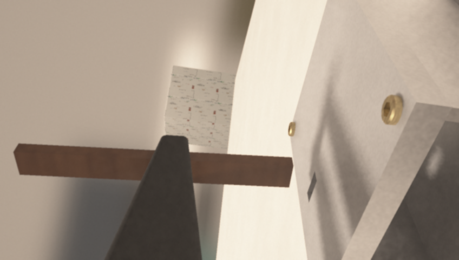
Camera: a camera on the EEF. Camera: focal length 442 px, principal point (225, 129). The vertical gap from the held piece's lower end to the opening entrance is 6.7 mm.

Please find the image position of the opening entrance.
(311, 187)

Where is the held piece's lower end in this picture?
(290, 172)

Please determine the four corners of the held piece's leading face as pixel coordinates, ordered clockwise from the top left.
(292, 157), (293, 165), (289, 187), (287, 178)

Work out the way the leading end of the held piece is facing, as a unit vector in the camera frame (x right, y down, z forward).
[1.00, 0.05, 0.04]

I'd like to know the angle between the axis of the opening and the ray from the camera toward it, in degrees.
75 deg

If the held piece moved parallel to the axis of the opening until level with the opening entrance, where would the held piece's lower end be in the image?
(311, 175)

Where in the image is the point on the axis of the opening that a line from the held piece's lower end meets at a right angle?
(290, 184)

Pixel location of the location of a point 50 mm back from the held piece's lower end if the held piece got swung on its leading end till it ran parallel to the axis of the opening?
(129, 151)

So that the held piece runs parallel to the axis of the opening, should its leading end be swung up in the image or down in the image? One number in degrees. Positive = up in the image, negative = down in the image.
-5

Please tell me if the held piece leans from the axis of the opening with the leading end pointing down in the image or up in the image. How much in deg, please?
up, 5 deg

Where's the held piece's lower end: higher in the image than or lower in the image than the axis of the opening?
higher

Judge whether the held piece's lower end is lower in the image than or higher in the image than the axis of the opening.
higher

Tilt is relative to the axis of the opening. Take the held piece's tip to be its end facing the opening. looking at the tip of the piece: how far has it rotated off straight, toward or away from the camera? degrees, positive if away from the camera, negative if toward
-2°

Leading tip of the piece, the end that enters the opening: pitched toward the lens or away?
Toward the lens

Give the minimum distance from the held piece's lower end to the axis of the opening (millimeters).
3.9 mm
